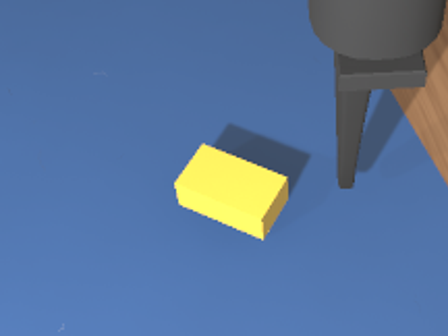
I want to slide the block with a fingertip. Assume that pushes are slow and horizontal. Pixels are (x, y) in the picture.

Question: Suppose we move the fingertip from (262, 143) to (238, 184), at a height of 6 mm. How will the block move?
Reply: It slides along with almost no turn.
